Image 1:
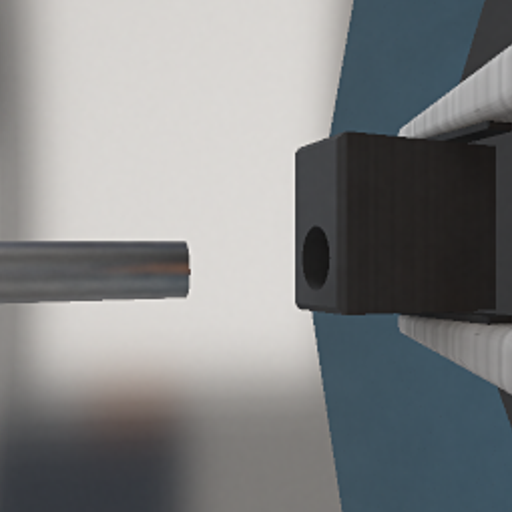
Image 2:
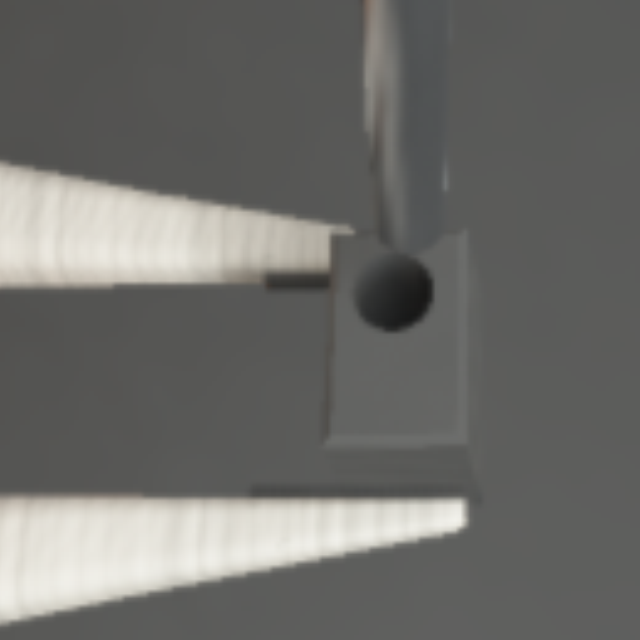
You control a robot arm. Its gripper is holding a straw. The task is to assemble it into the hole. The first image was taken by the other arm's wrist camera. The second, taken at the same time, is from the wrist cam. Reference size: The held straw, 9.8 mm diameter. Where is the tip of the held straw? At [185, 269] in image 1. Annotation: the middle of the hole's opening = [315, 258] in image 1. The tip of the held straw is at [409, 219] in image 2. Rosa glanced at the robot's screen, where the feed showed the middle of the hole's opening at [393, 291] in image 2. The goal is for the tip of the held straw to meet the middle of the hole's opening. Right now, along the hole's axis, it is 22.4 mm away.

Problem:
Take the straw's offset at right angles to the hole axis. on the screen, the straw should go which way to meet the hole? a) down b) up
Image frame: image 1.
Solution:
b
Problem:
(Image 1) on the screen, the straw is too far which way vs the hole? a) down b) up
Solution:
a
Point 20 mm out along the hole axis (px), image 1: [206, 257]
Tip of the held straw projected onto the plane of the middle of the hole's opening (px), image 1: [305, 269]
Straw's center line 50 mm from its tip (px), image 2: [406, 51]
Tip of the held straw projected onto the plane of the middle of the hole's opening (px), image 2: [425, 278]
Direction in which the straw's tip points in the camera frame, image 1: [0.92, -0.02, 0.40]
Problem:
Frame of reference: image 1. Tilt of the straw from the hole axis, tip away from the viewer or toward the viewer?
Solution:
Toward
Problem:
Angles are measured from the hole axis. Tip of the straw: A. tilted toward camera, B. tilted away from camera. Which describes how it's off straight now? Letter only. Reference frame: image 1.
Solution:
A
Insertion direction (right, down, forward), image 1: [0.88, 0.00, 0.48]
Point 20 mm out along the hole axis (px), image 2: [377, 240]
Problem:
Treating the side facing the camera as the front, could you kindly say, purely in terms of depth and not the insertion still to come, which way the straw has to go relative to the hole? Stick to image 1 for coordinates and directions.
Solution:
Toward the front
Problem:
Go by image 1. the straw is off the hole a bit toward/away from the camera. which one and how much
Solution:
away, 4.5 mm
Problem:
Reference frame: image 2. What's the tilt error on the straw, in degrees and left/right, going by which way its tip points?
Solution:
5° left
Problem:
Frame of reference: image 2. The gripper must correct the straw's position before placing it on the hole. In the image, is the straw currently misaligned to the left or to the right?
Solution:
To the right
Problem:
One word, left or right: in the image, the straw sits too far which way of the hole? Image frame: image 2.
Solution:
right
